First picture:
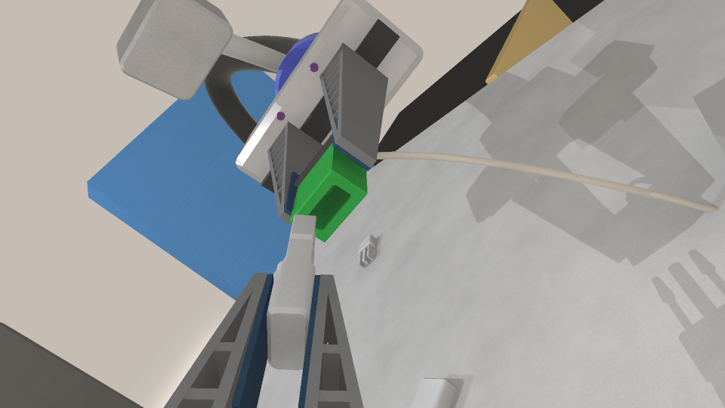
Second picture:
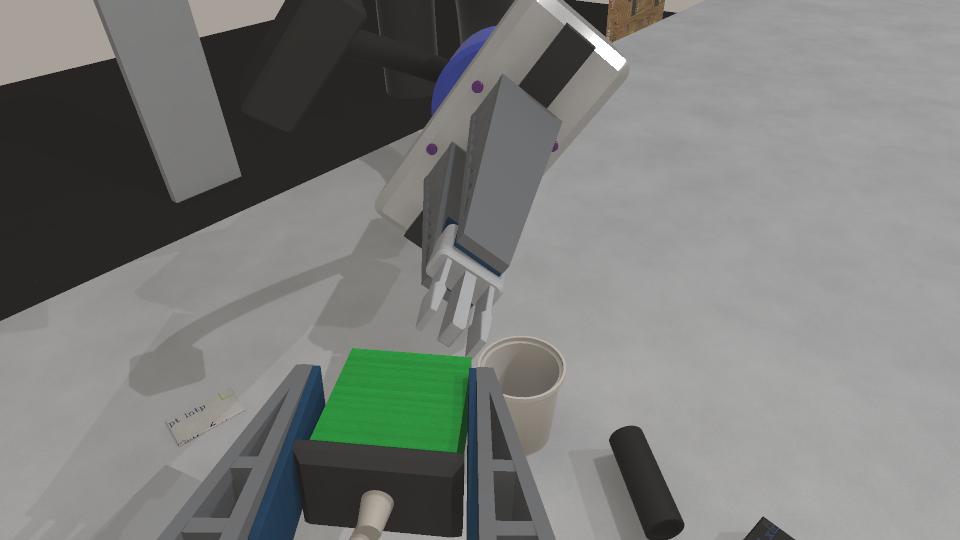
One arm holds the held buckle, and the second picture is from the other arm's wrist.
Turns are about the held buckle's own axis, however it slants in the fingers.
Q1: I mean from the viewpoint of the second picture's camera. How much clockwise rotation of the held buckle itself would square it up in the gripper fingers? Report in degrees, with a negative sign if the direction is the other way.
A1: 3
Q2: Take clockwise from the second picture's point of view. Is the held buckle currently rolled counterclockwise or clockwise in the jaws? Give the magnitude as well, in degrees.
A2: counterclockwise, 3°
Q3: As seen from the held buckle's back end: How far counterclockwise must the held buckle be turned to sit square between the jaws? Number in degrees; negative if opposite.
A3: 3
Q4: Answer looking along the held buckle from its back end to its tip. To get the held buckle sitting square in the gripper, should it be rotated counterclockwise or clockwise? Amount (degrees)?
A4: counterclockwise, 3°
